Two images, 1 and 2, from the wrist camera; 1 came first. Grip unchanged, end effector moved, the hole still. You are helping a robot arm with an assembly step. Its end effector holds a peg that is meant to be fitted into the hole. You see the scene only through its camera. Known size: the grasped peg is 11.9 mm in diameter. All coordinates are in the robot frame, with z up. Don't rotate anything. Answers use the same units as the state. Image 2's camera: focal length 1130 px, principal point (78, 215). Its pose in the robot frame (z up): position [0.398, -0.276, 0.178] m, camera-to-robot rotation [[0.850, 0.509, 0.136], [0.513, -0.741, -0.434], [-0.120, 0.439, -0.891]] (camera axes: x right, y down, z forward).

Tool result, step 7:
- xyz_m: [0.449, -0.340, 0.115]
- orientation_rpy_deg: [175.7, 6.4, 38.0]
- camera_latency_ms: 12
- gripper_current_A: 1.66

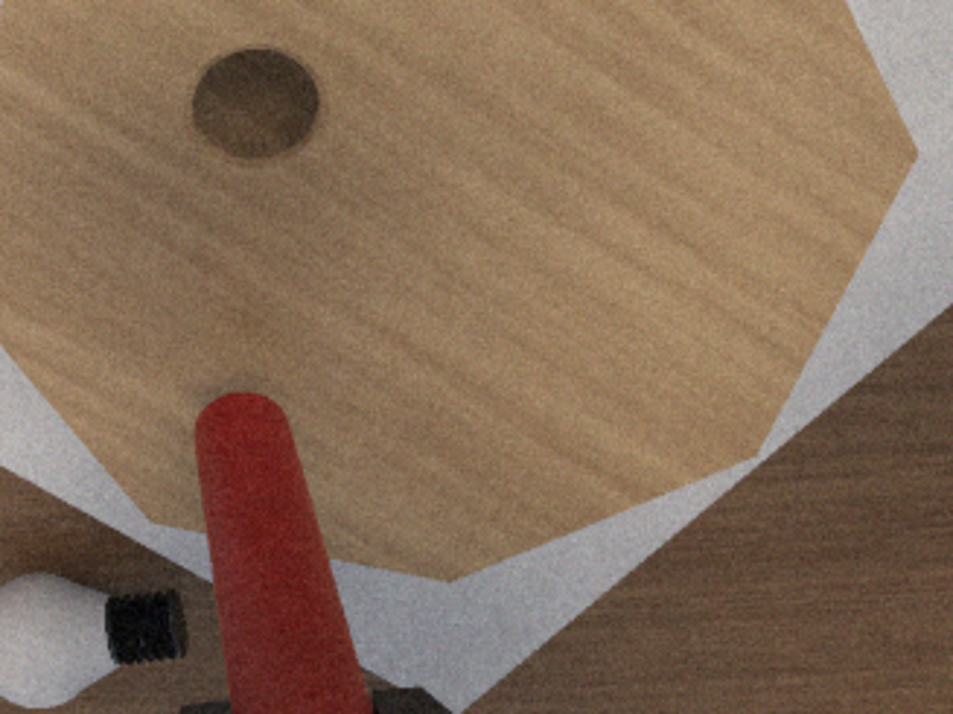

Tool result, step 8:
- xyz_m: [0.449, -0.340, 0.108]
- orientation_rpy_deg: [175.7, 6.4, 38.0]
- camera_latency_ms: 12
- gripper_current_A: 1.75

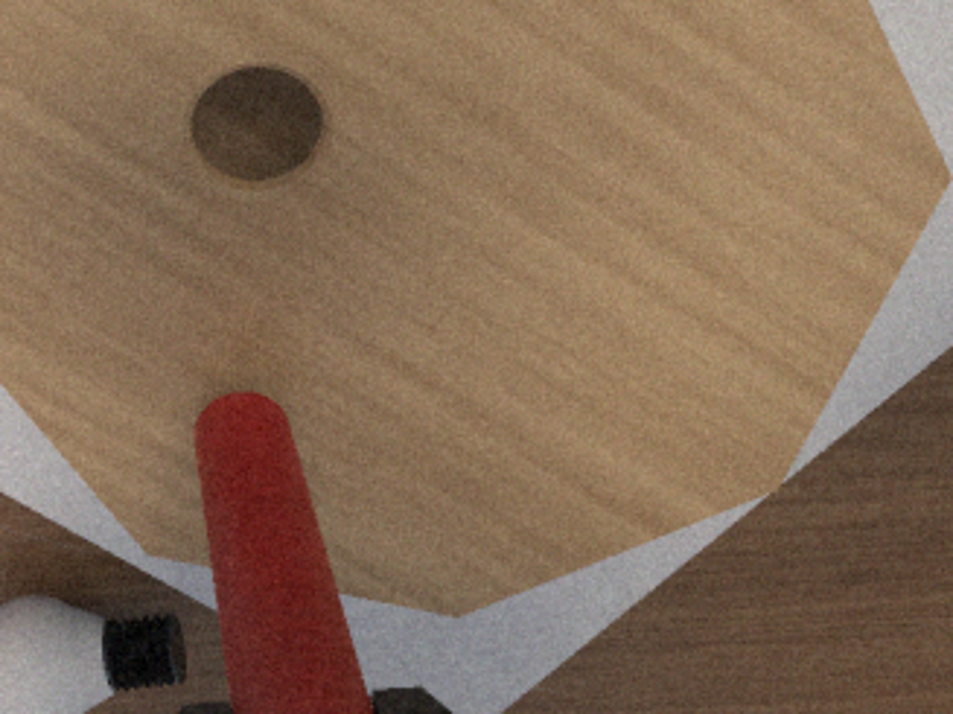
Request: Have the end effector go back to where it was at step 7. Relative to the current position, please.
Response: [0.000, 0.000, 0.007]
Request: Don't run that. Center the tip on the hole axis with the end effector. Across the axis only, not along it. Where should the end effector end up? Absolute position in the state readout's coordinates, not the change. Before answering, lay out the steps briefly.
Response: Now at [0.449, -0.340, 0.108]
Move by [-0.020, 0.032, 0.000]
x: 0.449 - 0.020 = 0.429
y: -0.340 + 0.032 = -0.308
z: 0.108 + 0.000 = 0.108
So: [0.429, -0.308, 0.108]
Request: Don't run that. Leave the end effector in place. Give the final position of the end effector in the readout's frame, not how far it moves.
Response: [0.449, -0.340, 0.108]
